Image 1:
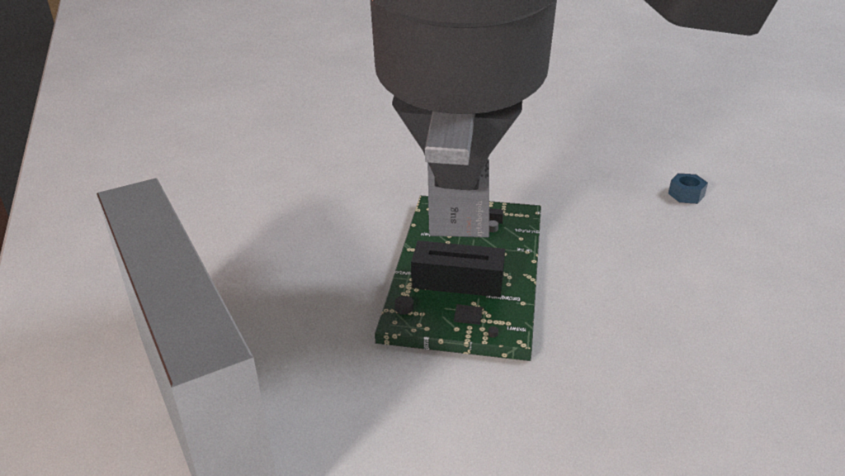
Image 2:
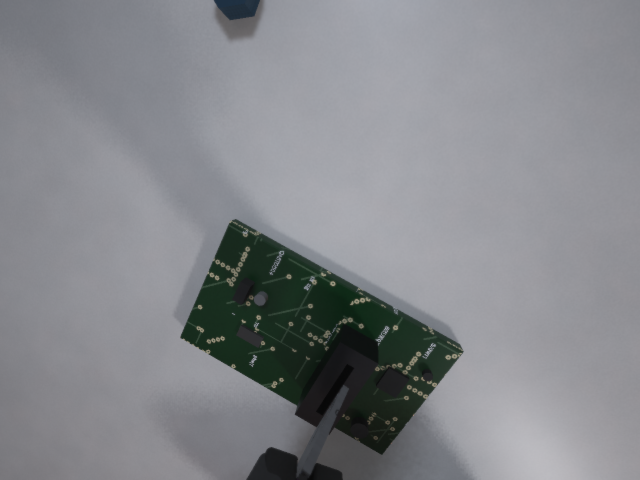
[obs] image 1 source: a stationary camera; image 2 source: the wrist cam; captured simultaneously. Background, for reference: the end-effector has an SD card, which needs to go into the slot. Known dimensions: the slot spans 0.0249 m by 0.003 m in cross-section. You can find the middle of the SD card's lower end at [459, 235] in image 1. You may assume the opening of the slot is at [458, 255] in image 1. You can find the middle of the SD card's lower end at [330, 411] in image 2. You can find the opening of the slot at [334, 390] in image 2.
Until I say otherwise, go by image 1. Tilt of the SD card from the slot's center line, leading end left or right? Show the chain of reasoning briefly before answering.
Leading end at [459, 235]
10 mm back along its center line: [458, 212]
If it were straight, that would be at [459, 214]
The difference has a component of 0.9 px left
At about 2.51 px/mm, that's 0.9 / 2.51 = 0.4 mm
Its rear end leans asin(0.4 / 10) = 2° that way, so its leading end points right
Final answer: right
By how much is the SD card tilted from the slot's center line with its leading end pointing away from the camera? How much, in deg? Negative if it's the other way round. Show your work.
If it were straight, the SD card would be seen about 55° from end-on
It's seen about 67° from end-on
Its rear end leans 67 - 55 = 12° away from the camera, so its leading end points toward the camera
Final answer: -12
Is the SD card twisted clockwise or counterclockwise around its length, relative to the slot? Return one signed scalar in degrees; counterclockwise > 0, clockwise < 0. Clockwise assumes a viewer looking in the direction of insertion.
2
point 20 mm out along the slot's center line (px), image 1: [459, 214]
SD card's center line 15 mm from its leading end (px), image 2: [313, 446]
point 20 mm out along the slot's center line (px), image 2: [326, 436]
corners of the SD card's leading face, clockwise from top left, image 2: [343, 384], [349, 388], [318, 435], [313, 431]
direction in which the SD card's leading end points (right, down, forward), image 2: [0.36, -0.17, 0.92]
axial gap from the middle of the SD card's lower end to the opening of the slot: 9.8 mm
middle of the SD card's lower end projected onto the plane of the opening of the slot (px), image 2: [334, 390]
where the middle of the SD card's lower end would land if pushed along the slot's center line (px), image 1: [458, 255]
